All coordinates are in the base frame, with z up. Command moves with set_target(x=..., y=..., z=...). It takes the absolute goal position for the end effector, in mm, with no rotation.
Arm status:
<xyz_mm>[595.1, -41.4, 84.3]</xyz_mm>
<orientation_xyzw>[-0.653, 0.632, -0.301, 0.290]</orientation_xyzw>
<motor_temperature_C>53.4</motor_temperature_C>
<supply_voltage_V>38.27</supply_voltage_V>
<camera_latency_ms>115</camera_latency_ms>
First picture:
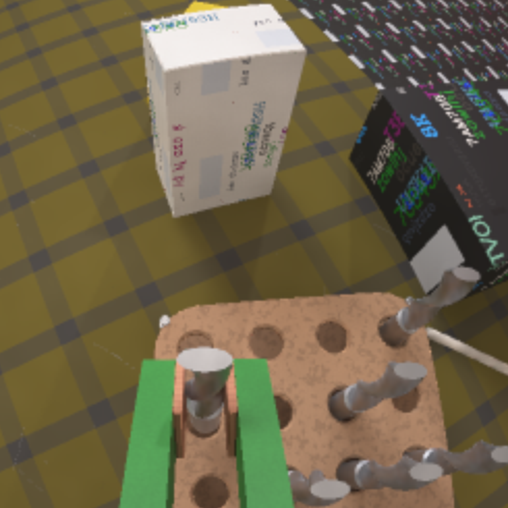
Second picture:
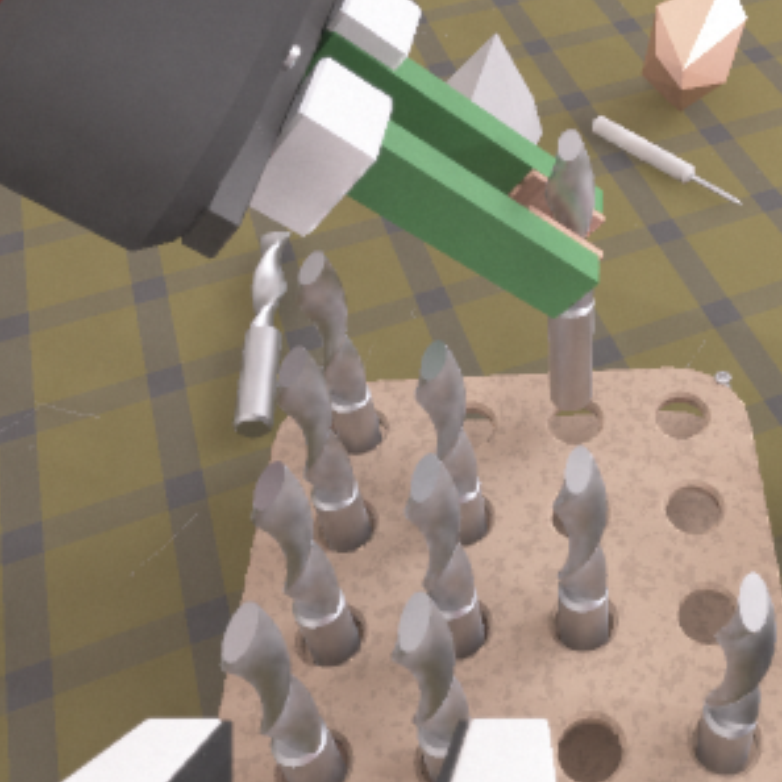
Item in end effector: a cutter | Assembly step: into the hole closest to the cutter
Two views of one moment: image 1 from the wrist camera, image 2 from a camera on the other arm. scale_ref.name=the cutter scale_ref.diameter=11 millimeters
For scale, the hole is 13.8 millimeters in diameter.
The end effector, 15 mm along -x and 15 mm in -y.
set_target(x=580.1, y=-56.4, z=84.3)
